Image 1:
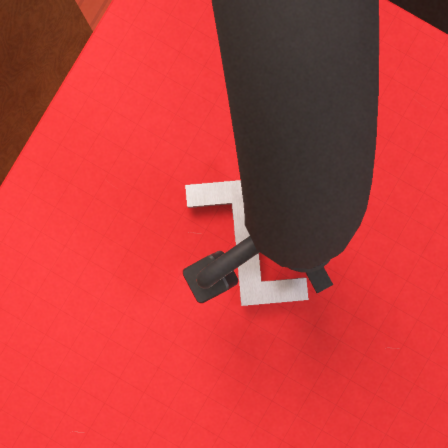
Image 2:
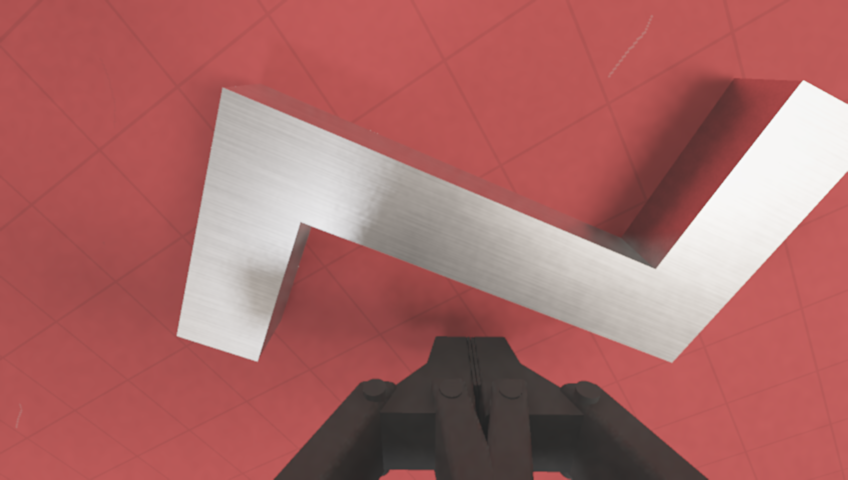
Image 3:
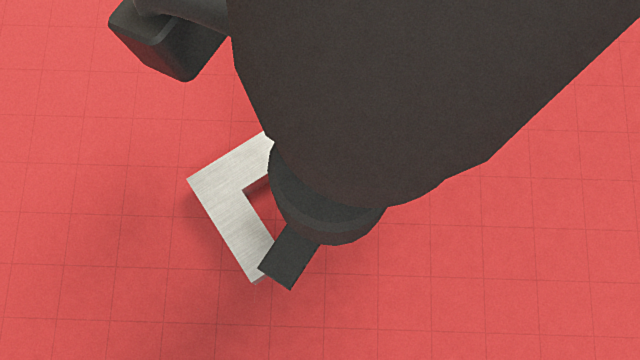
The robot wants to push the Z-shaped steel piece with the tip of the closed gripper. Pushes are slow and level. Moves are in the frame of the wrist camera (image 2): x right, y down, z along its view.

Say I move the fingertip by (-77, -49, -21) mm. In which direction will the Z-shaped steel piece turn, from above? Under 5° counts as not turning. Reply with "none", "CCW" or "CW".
CW
